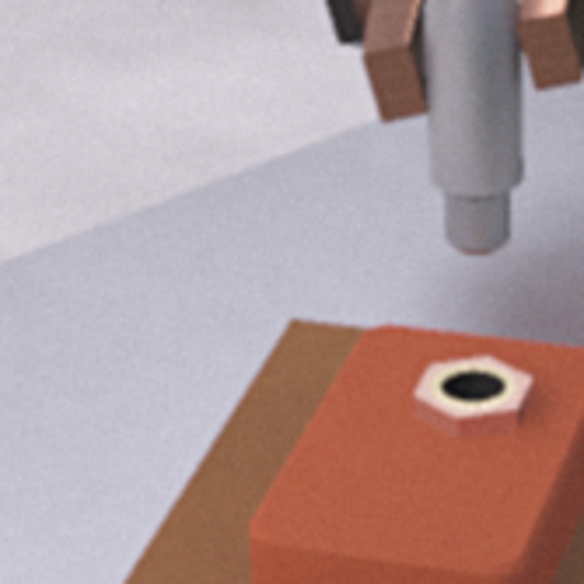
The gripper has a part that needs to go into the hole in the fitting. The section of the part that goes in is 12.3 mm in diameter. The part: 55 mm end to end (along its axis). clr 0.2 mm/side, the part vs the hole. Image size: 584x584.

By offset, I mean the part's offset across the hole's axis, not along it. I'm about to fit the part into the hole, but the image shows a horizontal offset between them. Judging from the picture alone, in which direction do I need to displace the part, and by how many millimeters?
Left, 1.4 mm.
